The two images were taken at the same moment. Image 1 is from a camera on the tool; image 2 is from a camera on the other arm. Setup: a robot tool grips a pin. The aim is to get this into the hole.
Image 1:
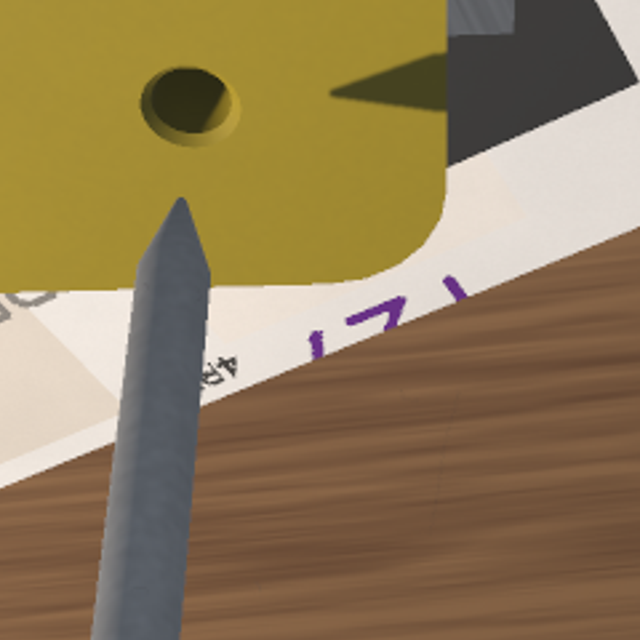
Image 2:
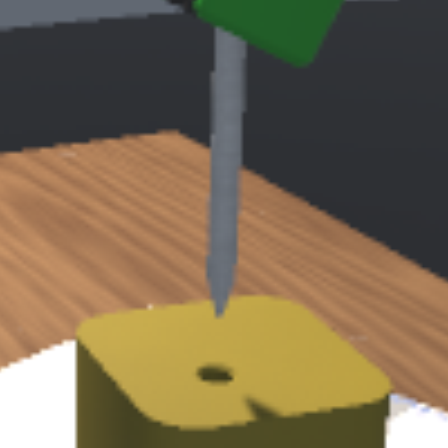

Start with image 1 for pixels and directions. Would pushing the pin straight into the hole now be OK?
Yes. It's lined up and straight, so guide it straight in.
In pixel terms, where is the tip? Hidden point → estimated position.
(181, 201)
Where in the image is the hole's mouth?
(190, 107)
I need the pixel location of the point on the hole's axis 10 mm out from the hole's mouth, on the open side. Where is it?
(181, 198)
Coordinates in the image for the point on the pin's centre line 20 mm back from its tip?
(158, 416)
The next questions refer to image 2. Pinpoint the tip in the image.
(219, 318)
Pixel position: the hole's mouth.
(216, 373)
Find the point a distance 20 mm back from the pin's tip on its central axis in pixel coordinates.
(224, 205)
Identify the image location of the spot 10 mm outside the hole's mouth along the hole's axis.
(219, 320)
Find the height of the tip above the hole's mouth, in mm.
10.3
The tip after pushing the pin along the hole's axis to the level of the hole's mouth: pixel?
(216, 373)
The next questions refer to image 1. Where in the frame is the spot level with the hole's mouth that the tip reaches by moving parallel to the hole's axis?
(190, 107)
